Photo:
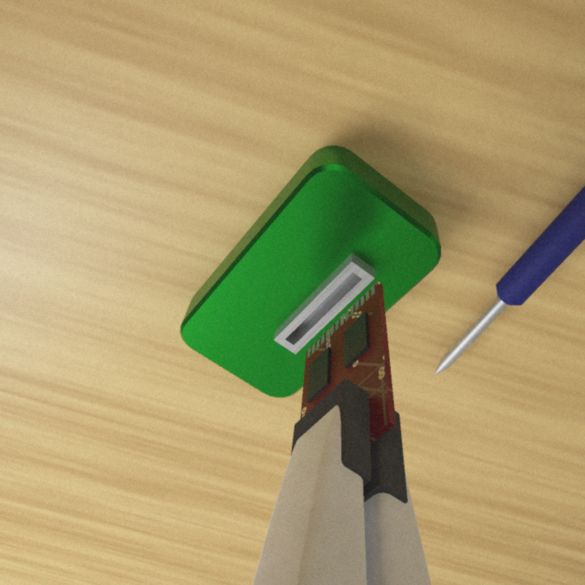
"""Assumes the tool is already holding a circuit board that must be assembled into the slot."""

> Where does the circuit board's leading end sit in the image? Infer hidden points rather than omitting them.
(342, 319)
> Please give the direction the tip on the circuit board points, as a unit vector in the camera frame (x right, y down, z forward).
[0.08, -0.54, 0.84]
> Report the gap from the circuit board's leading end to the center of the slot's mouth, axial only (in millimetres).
12.6 mm
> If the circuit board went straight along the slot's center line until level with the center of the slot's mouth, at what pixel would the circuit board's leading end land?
(344, 292)
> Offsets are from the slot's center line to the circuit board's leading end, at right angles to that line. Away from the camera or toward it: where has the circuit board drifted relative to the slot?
Toward it
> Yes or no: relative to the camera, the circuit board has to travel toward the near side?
No
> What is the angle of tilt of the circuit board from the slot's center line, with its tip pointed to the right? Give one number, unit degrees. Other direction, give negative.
-1
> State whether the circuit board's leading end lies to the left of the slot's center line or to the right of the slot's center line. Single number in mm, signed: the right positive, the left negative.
5.8
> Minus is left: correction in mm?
-5.8 mm
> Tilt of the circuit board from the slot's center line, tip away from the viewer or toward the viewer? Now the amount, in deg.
away, 1 deg
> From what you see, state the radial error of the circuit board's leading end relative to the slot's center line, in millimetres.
9.0 mm
